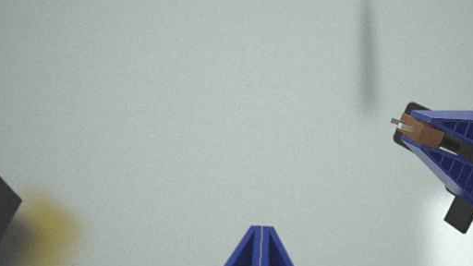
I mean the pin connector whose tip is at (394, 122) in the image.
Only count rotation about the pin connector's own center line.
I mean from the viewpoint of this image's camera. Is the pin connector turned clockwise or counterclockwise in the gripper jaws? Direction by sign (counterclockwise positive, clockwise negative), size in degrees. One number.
-6
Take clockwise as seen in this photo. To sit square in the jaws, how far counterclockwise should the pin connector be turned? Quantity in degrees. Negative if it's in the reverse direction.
+6
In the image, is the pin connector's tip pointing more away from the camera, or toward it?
toward
